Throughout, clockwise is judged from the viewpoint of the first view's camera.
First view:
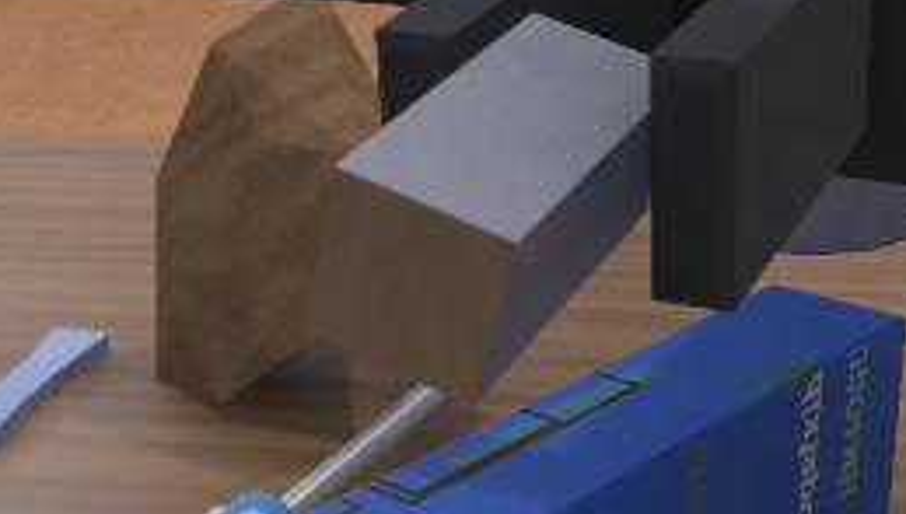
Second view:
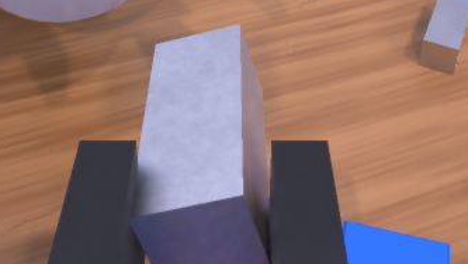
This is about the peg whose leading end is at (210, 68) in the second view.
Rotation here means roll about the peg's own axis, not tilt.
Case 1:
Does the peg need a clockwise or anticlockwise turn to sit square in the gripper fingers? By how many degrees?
anticlockwise, 16 degrees
